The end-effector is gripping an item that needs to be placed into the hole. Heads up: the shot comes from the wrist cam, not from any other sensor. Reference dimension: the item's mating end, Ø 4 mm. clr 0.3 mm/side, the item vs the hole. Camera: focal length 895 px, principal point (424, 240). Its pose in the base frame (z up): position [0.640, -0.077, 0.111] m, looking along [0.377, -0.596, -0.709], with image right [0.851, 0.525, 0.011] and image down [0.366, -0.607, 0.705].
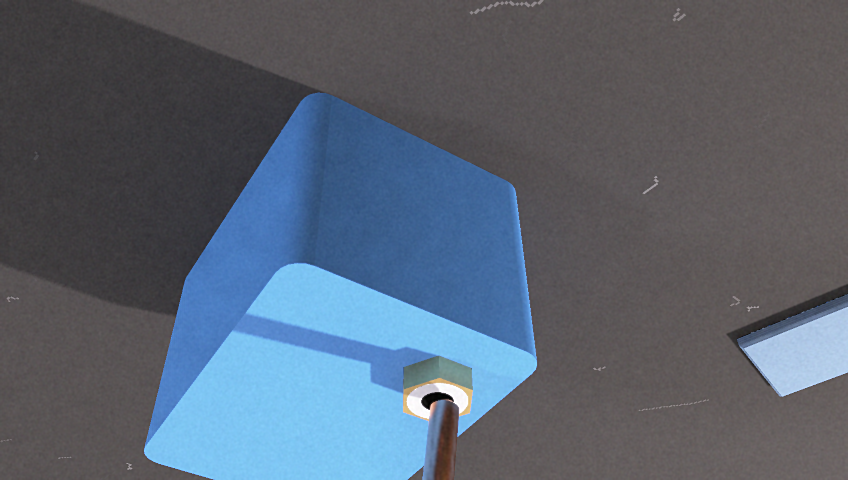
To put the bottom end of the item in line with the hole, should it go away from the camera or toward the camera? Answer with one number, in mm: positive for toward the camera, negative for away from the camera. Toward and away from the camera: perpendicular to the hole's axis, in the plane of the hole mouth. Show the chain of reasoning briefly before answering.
Leading end at (445, 405), hole at (437, 401)
Gap along the axis ≈ 1.7 mm
Pushed straight in, it lands at (444, 395)
Its miss has a component of 6.2 px toward the camera
Scale that way ≈ 4.23 px/mm
Offset = 6.2 / 4.23 = 1.5 mm
Final answer: -1.5
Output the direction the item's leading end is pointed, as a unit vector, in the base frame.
[0.09, 0.05, -0.99]
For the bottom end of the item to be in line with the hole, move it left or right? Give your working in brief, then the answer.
Leading end at (445, 405), hole at (437, 401)
Gap along the axis ≈ 1.7 mm
Pushed straight in, it lands at (444, 395)
Its miss has a component of 7.6 px right
Scale that way ≈ 7.25 px/mm
Offset = 7.6 / 7.25 = 1.0 mm
Final answer: left
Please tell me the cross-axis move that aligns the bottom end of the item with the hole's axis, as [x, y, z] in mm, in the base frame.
[-0.1, -1.8, 0.0]
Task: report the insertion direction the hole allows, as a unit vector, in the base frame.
[0.00, 0.00, -1.00]
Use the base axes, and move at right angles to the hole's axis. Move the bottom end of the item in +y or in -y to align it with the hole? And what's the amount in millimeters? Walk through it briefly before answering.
Move right ≈ -1.0 mm, along [0.83, 0.55, 0.00]
Move away from the camera ≈ 1.5 mm, along [0.55, -0.83, 0.00]
y: -1.0 × 0.55 + 1.5 × -0.83 = -1.8 mm
Final answer: 1.8 mm -y
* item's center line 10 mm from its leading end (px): (439, 469)
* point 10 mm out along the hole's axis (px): (439, 465)
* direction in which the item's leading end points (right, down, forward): [0.09, -0.70, 0.71]
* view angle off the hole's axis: 55°
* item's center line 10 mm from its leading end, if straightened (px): (447, 470)
